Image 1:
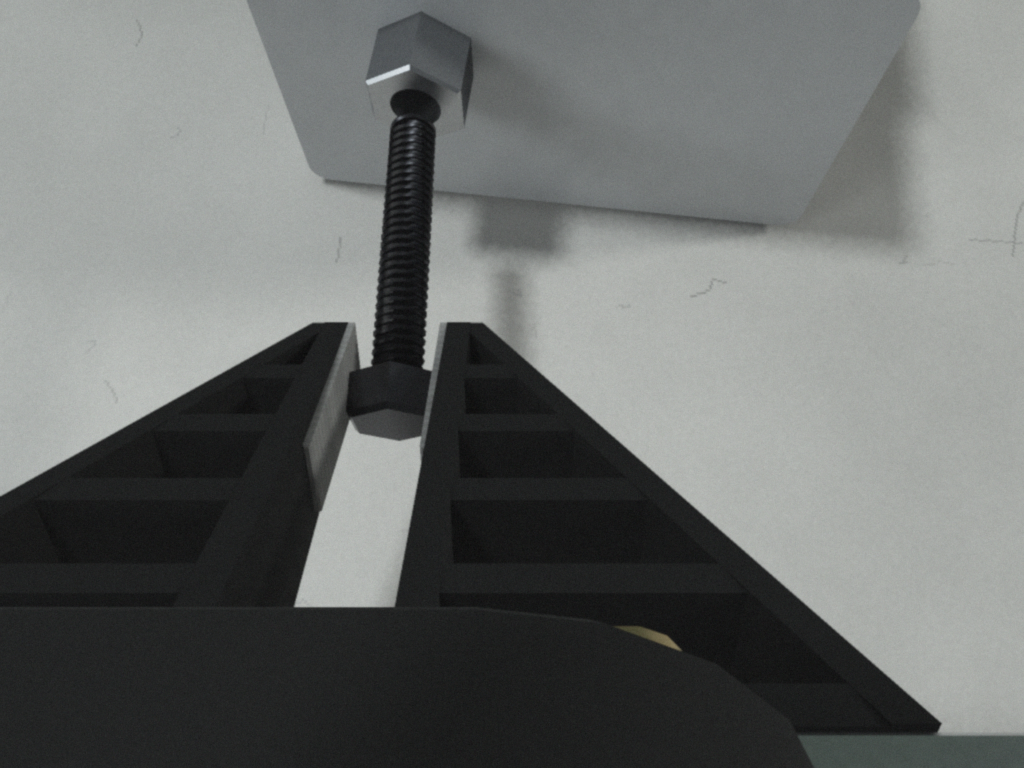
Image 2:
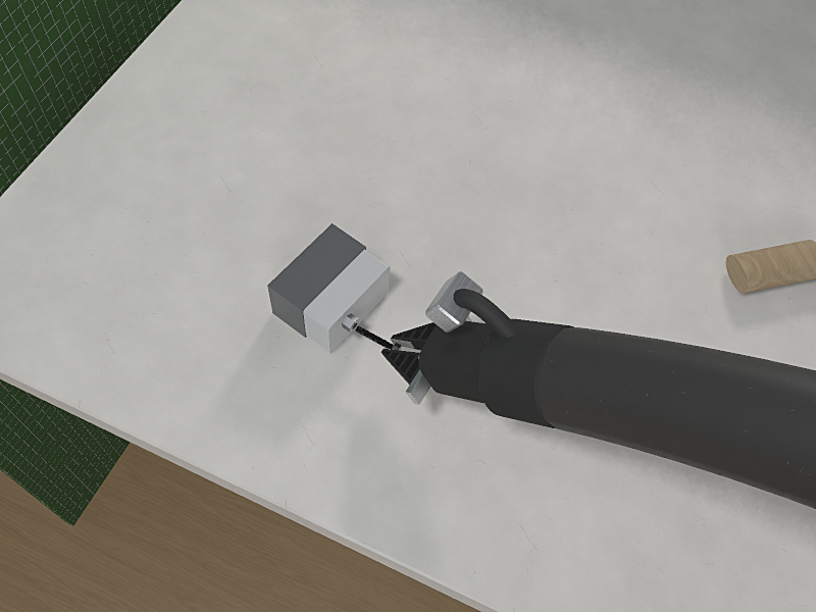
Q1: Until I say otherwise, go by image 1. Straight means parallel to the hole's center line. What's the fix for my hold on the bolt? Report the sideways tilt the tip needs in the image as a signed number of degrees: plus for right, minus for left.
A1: 6°
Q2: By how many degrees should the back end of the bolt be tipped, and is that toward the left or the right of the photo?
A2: 6°, toward the left.
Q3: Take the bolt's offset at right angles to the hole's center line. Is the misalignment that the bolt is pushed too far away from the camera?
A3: Yes
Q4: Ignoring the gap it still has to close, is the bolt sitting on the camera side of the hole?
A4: No
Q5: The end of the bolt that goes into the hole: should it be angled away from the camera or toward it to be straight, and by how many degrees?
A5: Toward the camera, 4°
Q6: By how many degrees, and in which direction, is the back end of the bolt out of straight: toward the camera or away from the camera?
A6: 4°, toward the camera
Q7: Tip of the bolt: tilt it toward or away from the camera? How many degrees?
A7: Toward, 4°
